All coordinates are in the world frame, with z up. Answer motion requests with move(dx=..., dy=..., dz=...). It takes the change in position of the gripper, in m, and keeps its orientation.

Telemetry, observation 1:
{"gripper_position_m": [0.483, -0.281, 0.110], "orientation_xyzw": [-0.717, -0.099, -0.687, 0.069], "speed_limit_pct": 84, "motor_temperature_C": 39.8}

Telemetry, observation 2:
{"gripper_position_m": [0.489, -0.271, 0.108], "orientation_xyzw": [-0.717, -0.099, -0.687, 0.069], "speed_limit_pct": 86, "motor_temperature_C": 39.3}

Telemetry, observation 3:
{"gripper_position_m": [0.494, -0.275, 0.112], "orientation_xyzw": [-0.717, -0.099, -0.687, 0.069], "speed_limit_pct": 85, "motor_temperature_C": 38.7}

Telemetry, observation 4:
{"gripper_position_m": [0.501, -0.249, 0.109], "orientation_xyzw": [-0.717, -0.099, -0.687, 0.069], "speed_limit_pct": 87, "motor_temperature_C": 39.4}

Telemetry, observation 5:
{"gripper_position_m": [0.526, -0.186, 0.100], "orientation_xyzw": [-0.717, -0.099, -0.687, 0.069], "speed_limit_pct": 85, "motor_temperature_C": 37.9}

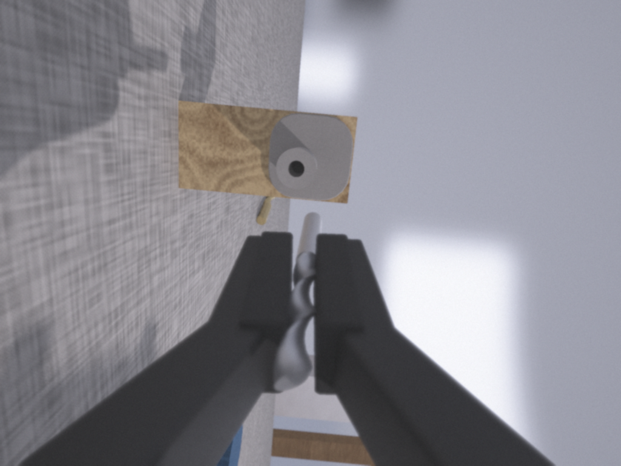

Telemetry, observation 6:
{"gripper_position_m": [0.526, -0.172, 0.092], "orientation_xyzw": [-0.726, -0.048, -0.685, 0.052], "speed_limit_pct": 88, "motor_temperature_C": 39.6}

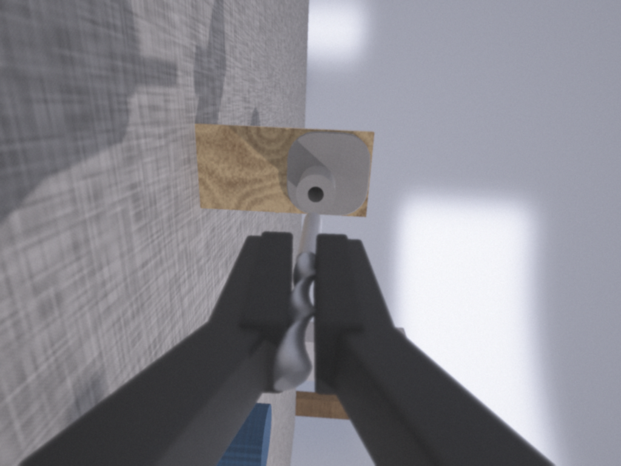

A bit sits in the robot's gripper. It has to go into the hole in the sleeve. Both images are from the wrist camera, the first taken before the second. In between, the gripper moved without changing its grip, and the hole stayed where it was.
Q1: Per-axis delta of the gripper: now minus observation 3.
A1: [0.032, 0.103, -0.020]
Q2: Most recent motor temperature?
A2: 39.6 C
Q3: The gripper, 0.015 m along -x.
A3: move(dx=-0.015, dy=0.000, dz=0.000)
